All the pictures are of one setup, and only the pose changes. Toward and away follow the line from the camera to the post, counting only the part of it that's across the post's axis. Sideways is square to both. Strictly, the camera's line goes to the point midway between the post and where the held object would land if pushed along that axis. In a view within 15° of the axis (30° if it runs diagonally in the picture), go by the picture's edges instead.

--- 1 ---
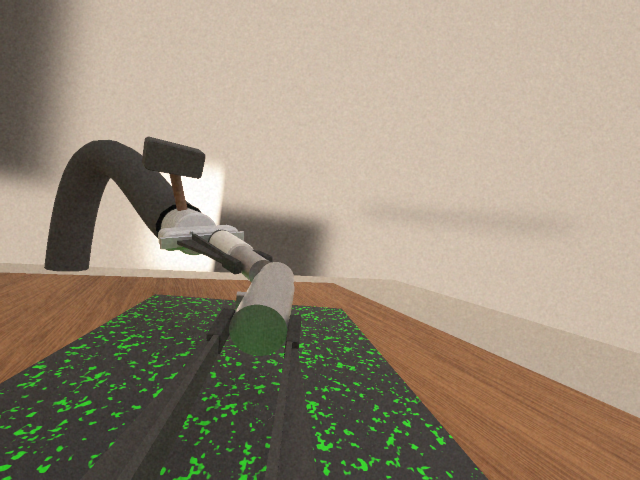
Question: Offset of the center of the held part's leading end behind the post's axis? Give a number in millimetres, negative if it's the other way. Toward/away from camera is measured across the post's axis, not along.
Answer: 4.1
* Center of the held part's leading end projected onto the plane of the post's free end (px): (267, 271)
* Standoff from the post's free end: 18.7 mm

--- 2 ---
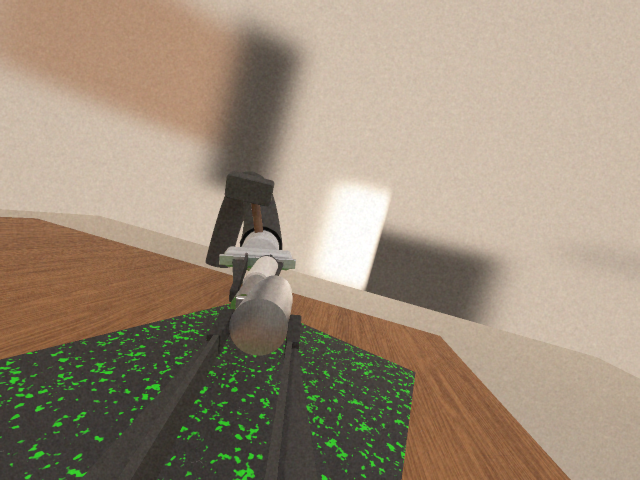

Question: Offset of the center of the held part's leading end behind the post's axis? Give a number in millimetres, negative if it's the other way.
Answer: -25.4
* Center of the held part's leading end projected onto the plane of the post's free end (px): (274, 290)
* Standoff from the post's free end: 3.9 mm

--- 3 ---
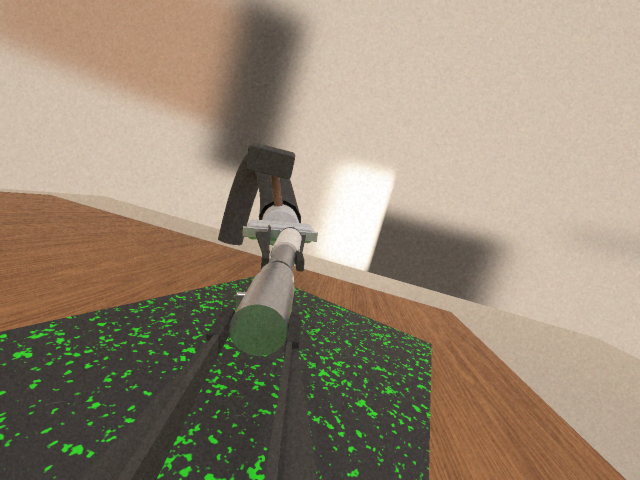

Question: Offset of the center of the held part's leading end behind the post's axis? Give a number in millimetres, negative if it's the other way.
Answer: 0.0
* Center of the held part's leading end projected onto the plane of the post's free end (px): (278, 273)
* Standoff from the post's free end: 11.9 mm

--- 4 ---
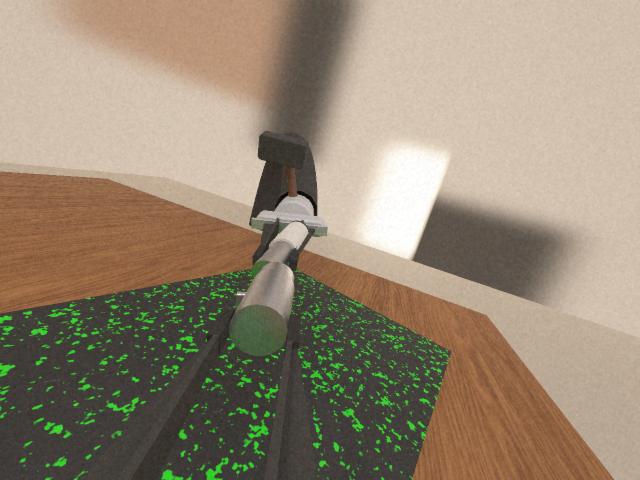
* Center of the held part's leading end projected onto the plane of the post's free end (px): (277, 277)
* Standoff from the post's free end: 2.8 mm

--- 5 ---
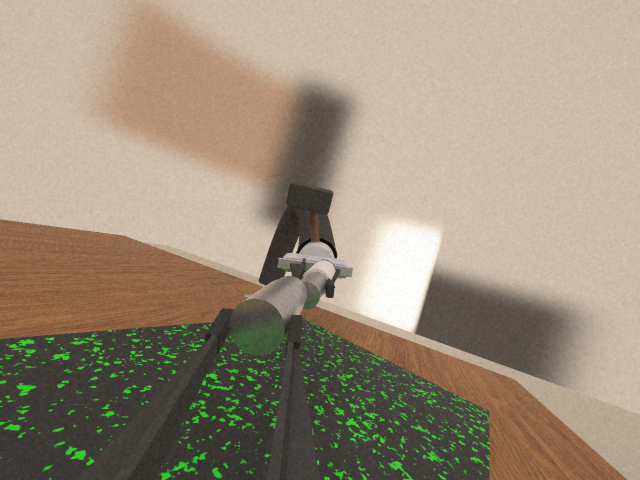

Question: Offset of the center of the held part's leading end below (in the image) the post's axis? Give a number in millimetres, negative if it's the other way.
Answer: -2.3
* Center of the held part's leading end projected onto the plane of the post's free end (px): (290, 292)

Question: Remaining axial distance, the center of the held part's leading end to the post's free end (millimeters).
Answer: Unclear from this far: probably 0 to 11 mm. A closer look would help.

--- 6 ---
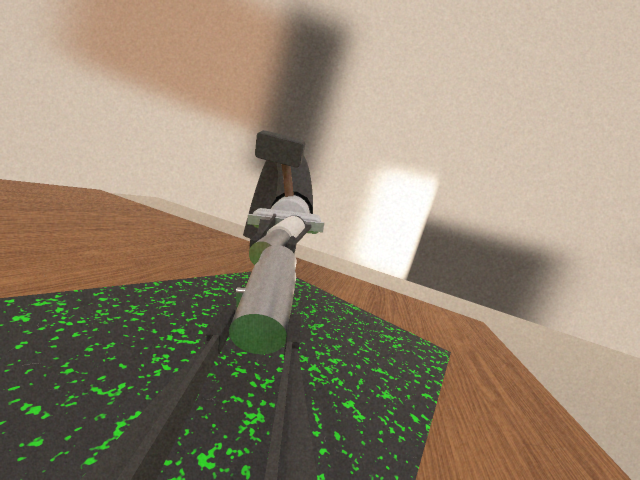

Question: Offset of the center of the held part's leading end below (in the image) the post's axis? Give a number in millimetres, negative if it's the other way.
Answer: 2.9
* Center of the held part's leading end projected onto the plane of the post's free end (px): (279, 259)
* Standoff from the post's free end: 4.5 mm
